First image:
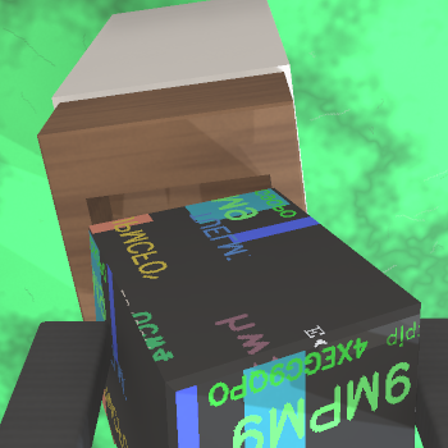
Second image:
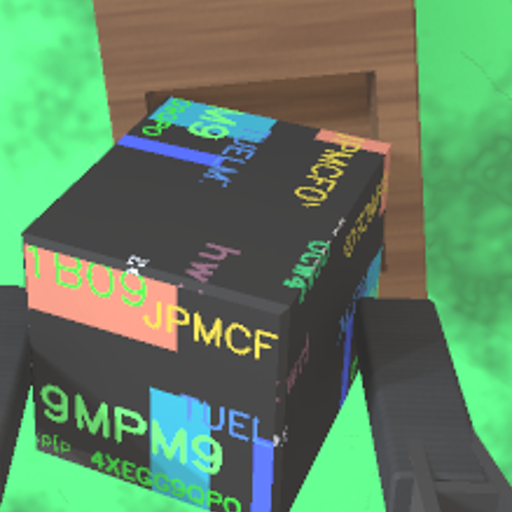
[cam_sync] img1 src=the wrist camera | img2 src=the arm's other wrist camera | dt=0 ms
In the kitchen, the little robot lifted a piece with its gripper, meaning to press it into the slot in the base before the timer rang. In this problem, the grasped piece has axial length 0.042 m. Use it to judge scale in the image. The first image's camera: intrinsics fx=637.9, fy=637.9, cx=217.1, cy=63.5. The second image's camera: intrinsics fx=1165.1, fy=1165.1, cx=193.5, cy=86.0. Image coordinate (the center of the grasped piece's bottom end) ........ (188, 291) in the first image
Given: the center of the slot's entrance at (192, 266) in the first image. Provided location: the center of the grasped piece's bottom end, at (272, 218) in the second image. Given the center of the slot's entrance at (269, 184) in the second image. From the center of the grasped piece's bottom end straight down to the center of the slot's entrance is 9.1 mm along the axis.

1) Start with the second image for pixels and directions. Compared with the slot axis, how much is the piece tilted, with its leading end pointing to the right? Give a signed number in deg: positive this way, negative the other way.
24

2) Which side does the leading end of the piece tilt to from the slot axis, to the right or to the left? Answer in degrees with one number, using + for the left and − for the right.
-24

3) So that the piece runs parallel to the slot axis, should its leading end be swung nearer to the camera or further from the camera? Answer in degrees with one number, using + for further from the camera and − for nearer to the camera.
2

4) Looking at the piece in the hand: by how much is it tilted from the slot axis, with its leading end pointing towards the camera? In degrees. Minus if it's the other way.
2

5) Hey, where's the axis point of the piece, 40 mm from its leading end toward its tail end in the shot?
(154, 379)

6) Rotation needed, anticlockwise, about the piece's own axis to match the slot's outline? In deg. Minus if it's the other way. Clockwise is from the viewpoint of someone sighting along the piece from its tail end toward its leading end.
8

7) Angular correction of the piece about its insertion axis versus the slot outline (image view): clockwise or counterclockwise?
counterclockwise

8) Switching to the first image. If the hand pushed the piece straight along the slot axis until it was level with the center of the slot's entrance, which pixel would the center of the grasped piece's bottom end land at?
(191, 261)

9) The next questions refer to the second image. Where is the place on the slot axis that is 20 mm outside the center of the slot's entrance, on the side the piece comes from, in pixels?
(274, 248)

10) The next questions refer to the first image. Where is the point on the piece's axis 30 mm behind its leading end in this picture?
(263, 401)

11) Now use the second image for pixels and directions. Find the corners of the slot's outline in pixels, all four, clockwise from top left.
(144, 92), (375, 70), (386, 272), (171, 290)

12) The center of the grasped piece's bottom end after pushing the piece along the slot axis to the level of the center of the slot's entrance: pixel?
(270, 190)
